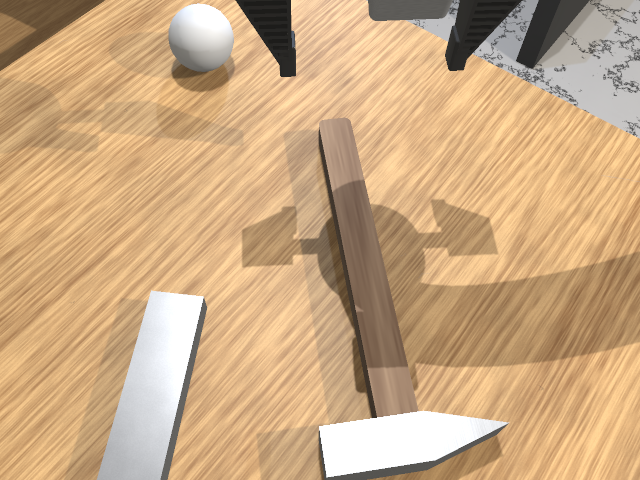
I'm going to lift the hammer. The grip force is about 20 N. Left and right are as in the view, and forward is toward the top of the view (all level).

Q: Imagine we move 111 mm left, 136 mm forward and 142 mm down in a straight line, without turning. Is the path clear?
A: No.
